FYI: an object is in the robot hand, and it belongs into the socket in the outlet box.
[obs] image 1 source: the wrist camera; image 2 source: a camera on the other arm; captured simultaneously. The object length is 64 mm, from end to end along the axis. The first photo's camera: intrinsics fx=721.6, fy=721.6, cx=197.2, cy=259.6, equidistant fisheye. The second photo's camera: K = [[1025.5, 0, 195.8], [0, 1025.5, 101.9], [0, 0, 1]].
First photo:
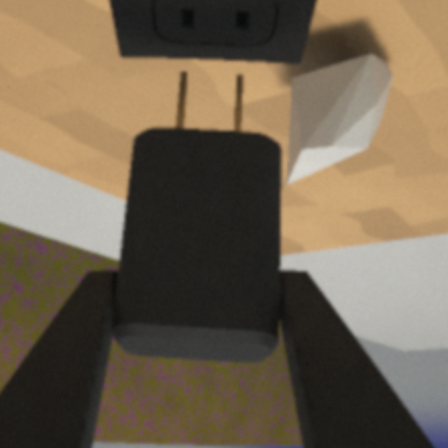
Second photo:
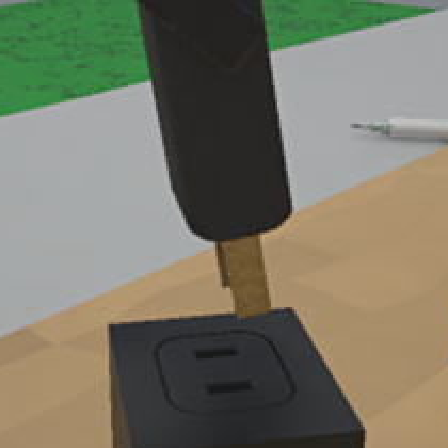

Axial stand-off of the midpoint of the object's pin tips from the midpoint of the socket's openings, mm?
13.8 mm
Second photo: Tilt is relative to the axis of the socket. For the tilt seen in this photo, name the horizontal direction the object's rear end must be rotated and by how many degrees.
Right, 9°
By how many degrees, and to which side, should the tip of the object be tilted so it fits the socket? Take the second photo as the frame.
9° to the left
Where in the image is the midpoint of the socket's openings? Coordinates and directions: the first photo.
[214, 19]
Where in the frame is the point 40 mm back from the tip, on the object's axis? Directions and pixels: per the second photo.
[210, 89]
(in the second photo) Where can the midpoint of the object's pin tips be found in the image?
[245, 298]
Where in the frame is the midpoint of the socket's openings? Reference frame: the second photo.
[222, 369]
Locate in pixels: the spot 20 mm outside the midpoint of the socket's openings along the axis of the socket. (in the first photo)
[211, 95]
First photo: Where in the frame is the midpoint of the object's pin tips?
[211, 80]
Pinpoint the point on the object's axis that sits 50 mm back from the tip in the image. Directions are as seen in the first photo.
[198, 283]
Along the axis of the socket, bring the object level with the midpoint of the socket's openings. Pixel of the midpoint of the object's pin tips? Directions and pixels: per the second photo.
[246, 367]
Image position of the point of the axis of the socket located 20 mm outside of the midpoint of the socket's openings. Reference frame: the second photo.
[221, 268]
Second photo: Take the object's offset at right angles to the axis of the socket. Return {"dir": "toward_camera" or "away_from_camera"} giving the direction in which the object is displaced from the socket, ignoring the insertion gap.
{"dir": "away_from_camera"}
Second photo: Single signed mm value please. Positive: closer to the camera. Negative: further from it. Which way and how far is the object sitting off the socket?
-0.8
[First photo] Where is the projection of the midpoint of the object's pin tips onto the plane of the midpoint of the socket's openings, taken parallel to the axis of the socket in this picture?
[213, 29]
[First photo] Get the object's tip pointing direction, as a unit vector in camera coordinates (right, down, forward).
[0.06, -0.92, 0.39]
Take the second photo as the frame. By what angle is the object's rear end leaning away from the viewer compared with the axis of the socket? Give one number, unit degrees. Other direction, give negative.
-3
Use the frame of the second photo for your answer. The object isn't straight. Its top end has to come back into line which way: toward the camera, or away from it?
away
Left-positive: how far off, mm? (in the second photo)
-4.4 mm
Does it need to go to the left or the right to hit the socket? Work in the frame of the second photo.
left
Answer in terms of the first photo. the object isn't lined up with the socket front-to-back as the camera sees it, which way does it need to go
forward, toward the camera
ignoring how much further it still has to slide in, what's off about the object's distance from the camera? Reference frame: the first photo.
it's too far
